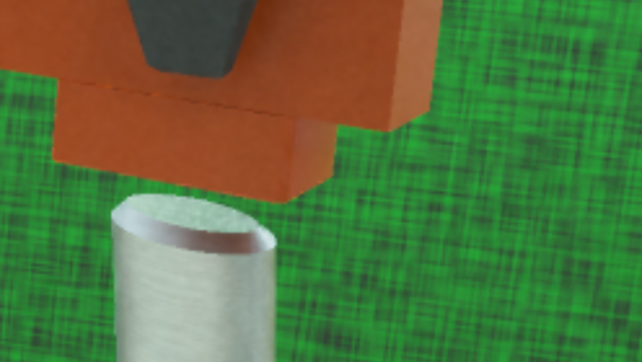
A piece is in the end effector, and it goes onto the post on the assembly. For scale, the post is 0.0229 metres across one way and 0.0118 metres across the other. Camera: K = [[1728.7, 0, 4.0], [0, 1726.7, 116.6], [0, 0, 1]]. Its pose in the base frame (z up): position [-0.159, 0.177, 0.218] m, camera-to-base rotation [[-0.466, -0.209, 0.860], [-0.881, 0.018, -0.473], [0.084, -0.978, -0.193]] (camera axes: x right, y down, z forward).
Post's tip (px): (191, 212)
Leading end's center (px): (191, 169)
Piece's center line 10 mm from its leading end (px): (199, 85)
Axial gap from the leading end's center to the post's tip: 11.0 mm
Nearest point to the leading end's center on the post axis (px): (189, 132)
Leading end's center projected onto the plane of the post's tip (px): (193, 252)
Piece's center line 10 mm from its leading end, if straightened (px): (190, 90)

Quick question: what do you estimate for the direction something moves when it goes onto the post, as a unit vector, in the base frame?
[0.11, -0.22, -0.97]

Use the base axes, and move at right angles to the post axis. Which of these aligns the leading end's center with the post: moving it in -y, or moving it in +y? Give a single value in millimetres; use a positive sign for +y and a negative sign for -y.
-5.5

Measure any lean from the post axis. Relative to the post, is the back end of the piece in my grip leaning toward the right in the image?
Yes

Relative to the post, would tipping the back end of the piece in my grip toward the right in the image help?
No

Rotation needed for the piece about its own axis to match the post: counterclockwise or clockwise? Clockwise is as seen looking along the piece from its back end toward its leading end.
Clockwise

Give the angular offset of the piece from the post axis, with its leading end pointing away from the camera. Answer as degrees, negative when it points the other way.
-12

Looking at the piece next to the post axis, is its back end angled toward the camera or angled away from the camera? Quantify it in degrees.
Away, 12°

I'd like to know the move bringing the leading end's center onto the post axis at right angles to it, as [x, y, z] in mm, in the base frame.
[9.0, -5.5, 2.3]

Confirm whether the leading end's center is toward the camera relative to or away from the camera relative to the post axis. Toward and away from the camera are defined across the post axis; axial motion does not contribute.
Toward

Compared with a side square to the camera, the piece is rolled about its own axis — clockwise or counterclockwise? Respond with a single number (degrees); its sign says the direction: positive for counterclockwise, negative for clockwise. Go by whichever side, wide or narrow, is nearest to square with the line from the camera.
-21

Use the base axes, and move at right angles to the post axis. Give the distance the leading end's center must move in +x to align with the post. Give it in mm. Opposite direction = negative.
9.0
